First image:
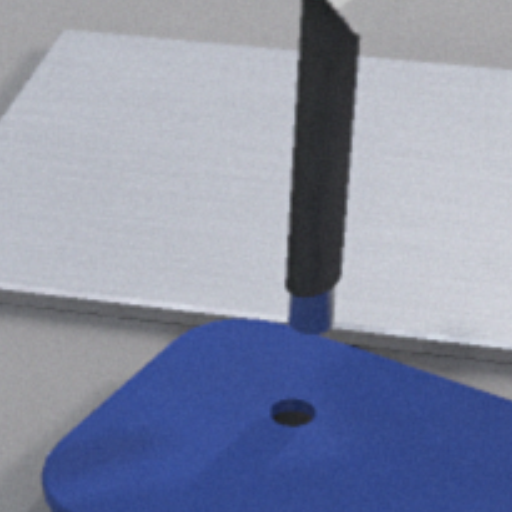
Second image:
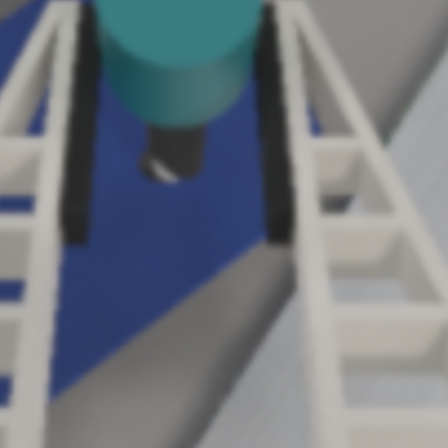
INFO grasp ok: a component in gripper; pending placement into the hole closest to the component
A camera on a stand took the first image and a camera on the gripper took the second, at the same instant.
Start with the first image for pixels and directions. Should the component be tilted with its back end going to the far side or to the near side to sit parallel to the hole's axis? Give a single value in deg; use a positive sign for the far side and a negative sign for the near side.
-1
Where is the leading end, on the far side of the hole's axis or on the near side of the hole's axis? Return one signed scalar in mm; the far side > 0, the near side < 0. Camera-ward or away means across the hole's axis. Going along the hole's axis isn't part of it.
3.0
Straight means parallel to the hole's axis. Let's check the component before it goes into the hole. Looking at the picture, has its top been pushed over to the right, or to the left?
Right
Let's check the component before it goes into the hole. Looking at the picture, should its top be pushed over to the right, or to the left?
Left
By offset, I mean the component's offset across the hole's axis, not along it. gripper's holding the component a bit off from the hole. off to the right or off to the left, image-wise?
to the right
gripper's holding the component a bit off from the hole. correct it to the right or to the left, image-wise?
to the left
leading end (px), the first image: (310, 322)
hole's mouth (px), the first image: (292, 412)
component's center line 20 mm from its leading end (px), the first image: (320, 171)
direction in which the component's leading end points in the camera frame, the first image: [-0.03, 0.82, 0.57]
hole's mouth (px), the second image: (159, 162)
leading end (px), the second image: (174, 160)
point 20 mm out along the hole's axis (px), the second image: (157, 115)
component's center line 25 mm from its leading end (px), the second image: (175, 105)
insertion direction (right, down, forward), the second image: [0.00, 0.39, 0.92]
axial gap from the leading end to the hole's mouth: 11.0 mm
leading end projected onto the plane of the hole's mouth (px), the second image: (174, 183)
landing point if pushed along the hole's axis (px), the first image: (308, 397)
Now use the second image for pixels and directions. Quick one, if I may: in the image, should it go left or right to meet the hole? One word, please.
left
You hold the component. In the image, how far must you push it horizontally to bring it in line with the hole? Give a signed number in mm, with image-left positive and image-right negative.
+2.0 mm
